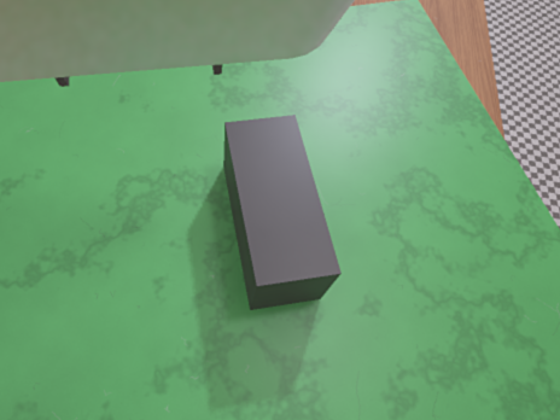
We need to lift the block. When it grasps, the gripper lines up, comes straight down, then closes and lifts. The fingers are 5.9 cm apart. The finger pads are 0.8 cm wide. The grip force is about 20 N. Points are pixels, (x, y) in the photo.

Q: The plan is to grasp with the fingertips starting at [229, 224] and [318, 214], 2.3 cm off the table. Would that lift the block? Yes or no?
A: Yes
